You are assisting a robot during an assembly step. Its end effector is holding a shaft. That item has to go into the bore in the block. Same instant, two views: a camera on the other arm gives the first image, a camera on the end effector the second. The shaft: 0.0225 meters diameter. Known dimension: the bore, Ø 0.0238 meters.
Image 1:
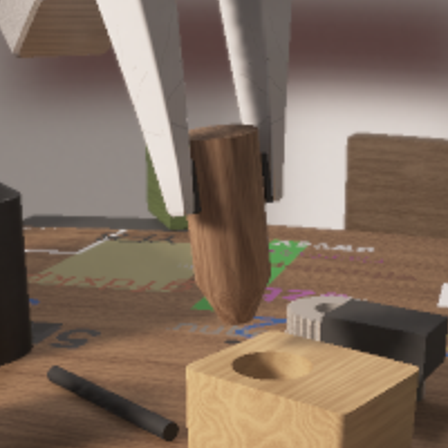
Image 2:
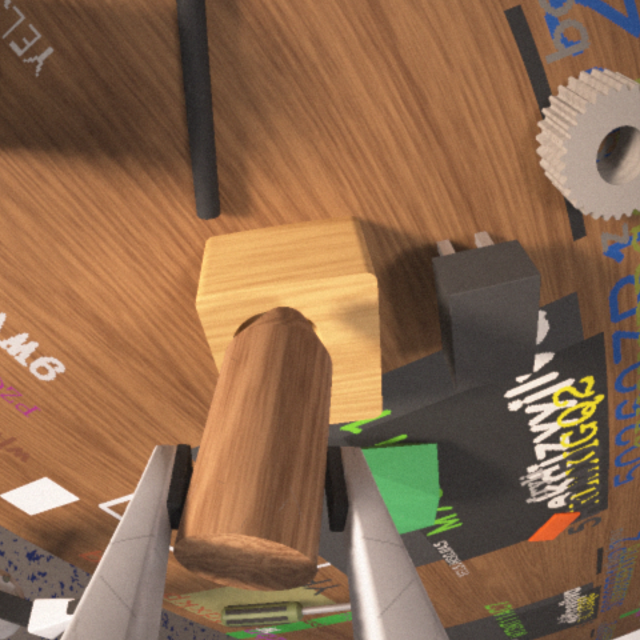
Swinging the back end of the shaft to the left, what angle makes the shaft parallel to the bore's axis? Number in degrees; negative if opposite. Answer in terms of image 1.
-6
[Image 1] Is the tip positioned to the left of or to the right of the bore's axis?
Left
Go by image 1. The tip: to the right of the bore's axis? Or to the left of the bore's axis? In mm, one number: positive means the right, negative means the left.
-10.3
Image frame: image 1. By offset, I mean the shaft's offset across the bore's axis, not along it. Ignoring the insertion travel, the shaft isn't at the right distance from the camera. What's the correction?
Bring it closer to the camera.
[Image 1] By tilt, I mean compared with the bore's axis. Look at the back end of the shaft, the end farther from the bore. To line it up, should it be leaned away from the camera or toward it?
Away
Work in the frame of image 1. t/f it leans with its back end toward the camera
true
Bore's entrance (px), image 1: (272, 365)
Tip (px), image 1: (237, 318)
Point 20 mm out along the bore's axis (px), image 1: (273, 299)
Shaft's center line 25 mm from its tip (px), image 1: (229, 239)
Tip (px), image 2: (285, 323)
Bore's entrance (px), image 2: (277, 345)
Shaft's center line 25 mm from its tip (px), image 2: (271, 408)
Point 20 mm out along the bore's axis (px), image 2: (279, 404)
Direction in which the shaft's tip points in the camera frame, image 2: [0.15, -0.70, 0.70]
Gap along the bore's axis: 10.2 mm
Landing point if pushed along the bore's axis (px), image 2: (283, 296)
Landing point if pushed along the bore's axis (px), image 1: (237, 350)
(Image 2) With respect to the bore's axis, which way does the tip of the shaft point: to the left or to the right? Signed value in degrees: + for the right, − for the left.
+8
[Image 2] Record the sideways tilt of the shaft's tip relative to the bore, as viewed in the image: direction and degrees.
Right, 8°
